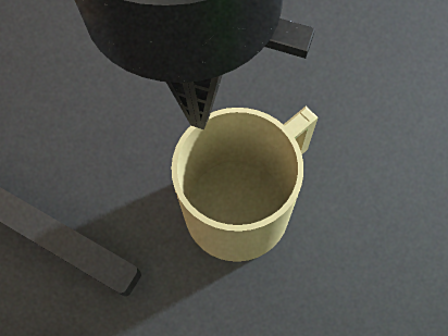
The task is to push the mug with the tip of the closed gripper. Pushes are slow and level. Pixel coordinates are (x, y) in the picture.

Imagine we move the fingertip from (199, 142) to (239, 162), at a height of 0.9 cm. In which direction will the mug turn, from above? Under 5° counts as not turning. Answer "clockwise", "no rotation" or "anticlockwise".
clockwise
